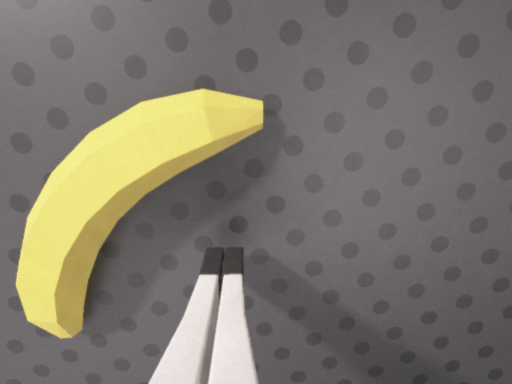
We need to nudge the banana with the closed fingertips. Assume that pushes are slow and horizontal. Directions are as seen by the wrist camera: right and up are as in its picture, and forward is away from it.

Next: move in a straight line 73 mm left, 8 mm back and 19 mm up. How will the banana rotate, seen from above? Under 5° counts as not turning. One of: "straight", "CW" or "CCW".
CW

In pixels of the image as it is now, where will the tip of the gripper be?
(41, 218)

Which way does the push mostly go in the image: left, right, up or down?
left

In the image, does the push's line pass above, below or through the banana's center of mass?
Below it

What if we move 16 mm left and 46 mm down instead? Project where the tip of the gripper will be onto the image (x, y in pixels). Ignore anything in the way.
(187, 368)

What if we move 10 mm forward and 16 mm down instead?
(227, 290)

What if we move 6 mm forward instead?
(226, 257)
